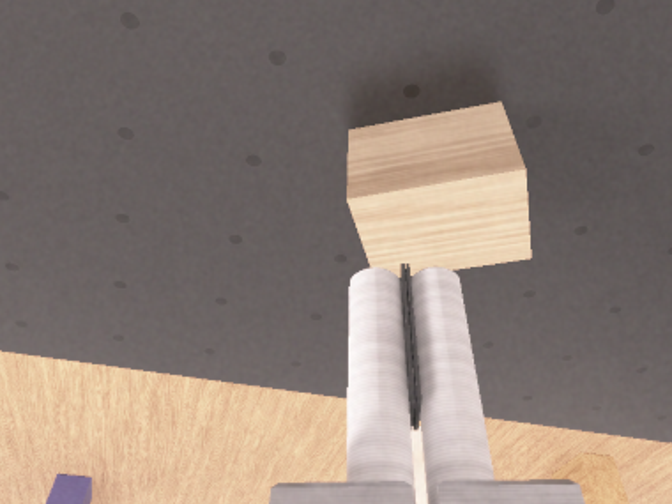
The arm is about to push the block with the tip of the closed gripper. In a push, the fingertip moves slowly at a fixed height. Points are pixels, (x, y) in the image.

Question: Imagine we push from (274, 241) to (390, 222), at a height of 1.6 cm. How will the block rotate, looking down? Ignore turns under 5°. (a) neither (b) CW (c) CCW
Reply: c
